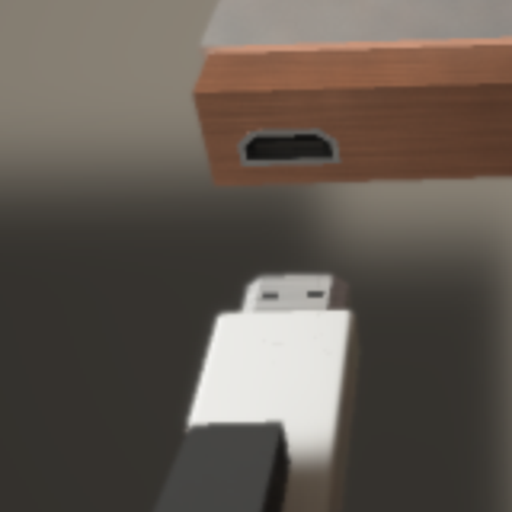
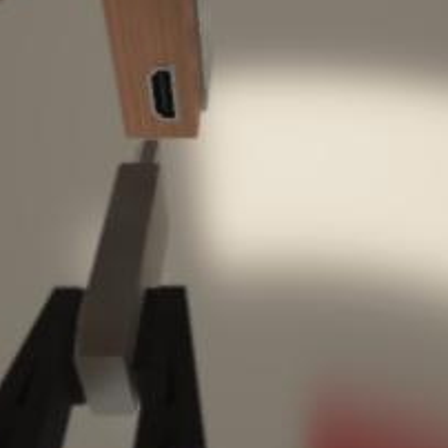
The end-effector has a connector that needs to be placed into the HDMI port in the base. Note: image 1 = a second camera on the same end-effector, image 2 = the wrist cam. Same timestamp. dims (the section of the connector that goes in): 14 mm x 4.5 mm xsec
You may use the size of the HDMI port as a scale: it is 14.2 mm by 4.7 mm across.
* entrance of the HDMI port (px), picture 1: (288, 147)
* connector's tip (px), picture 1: (299, 286)
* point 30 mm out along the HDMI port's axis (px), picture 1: (258, 266)
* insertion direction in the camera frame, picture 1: [-0.01, -0.62, 0.79]
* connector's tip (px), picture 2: (151, 165)
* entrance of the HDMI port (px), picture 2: (162, 94)
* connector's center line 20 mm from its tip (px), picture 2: (136, 239)
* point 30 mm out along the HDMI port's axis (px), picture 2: (145, 179)
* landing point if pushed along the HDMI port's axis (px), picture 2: (169, 75)
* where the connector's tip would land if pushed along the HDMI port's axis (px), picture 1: (324, 157)

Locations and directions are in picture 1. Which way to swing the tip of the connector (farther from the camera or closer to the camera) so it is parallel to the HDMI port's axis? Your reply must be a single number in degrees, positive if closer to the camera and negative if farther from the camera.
0.0

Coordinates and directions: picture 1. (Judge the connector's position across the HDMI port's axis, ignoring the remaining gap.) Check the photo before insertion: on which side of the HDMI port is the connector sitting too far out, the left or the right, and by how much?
The right, 6.1 mm
